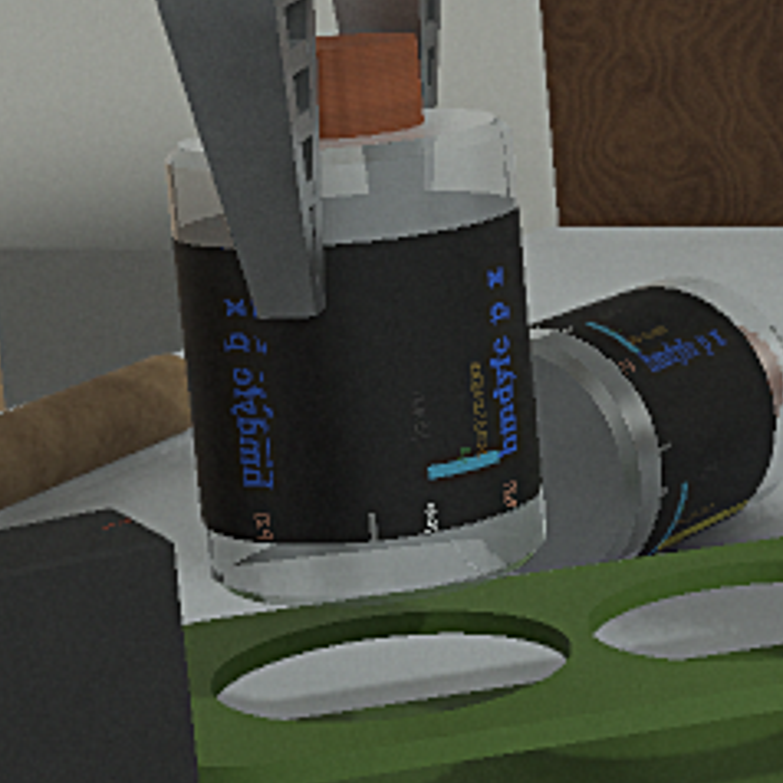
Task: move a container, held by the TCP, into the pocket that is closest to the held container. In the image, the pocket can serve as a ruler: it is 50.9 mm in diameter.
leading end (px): (378, 562)
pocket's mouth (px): (391, 663)
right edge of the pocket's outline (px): (570, 643)
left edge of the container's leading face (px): (223, 579)
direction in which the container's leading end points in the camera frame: [0.08, 0.99, 0.15]
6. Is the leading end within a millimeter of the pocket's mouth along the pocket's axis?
no
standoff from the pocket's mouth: 15 mm
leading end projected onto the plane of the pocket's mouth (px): (388, 667)
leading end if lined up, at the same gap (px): (381, 559)
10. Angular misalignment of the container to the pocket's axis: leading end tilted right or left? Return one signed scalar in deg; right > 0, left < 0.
0.0
